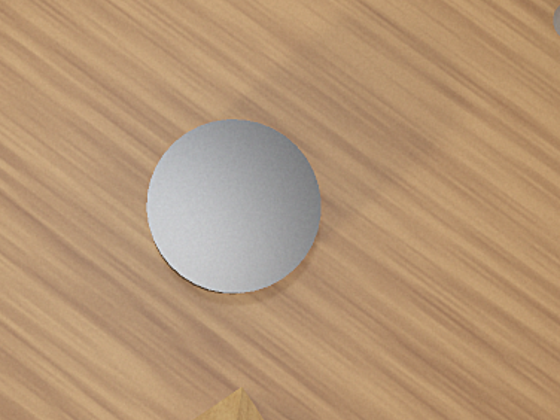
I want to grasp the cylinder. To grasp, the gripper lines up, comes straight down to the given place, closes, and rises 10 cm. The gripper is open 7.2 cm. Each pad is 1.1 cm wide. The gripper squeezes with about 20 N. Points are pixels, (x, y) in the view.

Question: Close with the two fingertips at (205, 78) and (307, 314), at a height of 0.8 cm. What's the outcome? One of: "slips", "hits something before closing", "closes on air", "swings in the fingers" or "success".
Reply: success
